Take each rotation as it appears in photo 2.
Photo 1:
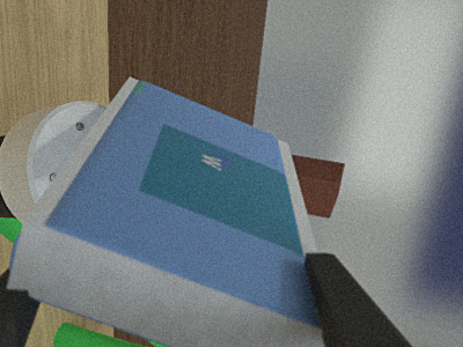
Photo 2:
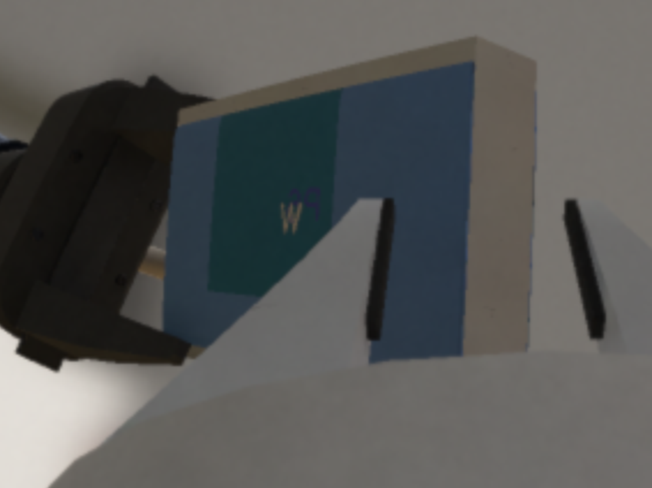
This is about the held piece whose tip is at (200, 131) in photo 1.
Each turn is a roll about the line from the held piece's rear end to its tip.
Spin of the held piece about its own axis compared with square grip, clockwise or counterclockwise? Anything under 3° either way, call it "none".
counterclockwise
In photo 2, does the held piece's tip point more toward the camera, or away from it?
toward
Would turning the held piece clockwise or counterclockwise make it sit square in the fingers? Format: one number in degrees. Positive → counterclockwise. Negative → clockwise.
-22
